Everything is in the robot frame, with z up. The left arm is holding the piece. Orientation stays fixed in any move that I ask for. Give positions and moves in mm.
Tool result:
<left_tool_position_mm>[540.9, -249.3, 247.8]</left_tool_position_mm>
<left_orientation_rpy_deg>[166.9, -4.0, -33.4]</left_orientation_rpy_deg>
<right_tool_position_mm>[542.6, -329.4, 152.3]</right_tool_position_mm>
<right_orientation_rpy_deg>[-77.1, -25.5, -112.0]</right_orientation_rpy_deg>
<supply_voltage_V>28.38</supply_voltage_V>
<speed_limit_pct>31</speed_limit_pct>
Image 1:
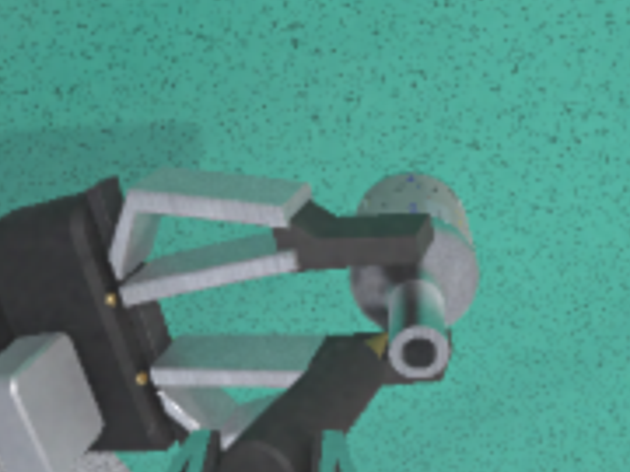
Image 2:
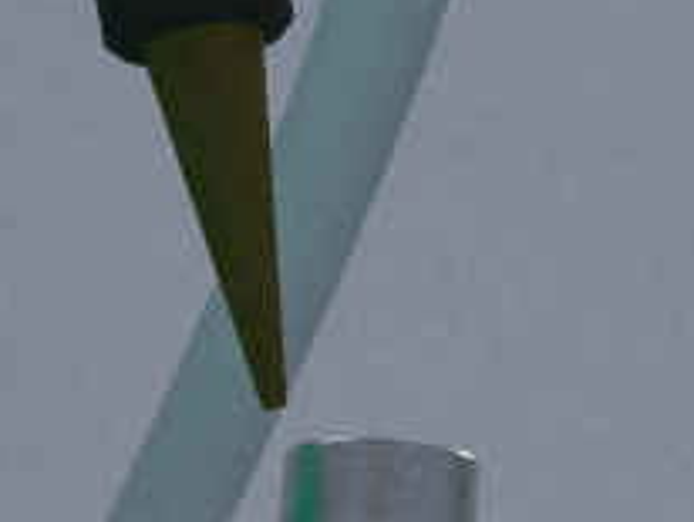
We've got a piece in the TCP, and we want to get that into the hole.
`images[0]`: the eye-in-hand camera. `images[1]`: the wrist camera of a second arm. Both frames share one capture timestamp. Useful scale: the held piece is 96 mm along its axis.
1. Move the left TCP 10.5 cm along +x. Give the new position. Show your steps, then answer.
Now at [540.9, -249.3, 247.8]
Move by [105.0, 0.0, 0.0]
x: 540.9 + 105.0 = 645.9
y: -249.3 + 0.0 = -249.3
z: 247.8 + 0.0 = 247.8
Final answer: [645.9, -249.3, 247.8]
